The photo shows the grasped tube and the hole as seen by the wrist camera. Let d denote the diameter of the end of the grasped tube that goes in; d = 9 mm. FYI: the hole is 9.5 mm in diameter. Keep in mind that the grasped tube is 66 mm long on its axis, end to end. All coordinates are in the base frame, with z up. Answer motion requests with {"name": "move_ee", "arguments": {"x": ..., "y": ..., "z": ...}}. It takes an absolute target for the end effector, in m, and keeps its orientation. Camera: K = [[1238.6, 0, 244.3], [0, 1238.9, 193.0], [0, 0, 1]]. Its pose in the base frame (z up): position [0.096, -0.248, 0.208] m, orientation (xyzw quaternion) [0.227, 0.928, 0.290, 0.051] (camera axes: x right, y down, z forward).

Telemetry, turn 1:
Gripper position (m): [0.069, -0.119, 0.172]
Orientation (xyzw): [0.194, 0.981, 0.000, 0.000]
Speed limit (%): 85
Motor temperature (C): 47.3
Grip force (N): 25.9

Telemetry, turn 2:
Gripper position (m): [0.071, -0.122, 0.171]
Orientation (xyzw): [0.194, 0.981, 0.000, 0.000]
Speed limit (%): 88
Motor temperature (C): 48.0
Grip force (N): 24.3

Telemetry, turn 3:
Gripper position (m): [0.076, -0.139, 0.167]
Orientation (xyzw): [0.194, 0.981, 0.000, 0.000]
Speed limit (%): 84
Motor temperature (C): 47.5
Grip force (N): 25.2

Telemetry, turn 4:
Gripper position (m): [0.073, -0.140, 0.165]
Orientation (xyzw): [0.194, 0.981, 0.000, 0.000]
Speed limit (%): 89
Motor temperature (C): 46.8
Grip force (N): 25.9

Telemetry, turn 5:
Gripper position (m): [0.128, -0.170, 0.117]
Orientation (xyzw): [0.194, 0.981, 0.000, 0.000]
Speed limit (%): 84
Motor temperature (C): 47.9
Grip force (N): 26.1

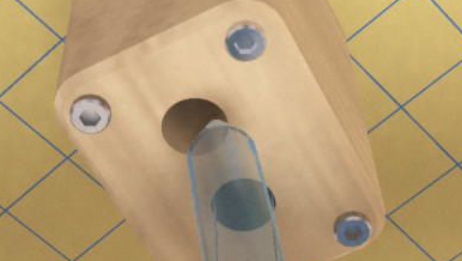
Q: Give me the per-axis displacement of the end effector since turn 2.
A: [0.057, -0.048, -0.054]
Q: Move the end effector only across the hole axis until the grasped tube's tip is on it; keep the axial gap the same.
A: {"name": "move_ee", "arguments": {"x": 0.133, "y": -0.166, "z": 0.117}}
